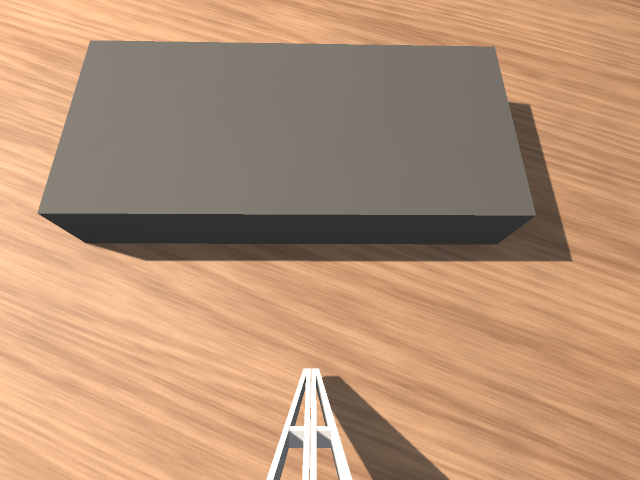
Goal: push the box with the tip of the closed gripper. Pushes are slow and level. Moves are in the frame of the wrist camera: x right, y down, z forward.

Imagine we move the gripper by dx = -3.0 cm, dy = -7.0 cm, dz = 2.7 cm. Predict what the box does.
It slides, and turns clockwise by about 15° (seen from above).

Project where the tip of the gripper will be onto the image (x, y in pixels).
[243, 191]

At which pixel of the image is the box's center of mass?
[294, 142]

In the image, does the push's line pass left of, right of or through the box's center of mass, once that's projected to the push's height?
Left of it
